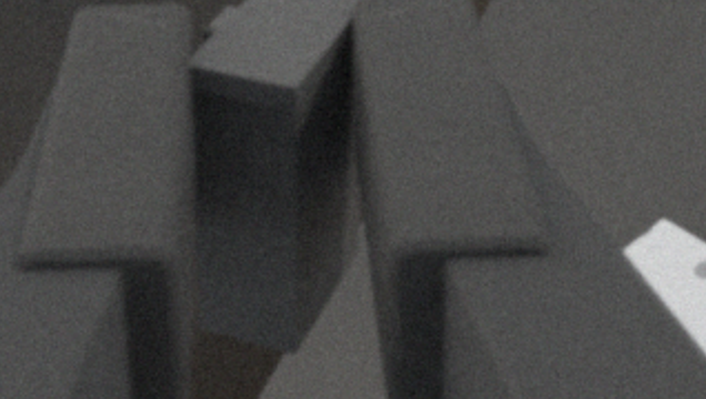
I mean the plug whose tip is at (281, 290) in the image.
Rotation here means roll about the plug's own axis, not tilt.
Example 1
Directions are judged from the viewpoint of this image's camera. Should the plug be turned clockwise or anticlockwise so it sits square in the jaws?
anticlockwise

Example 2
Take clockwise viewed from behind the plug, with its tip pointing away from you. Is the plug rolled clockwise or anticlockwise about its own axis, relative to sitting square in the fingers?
clockwise
